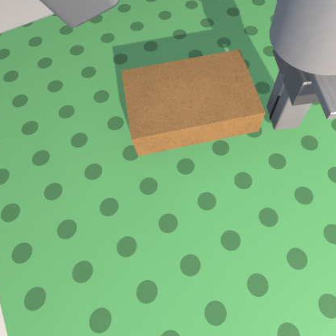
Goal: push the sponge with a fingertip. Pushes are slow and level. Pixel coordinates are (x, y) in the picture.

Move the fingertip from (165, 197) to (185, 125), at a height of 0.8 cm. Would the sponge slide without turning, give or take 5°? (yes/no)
yes
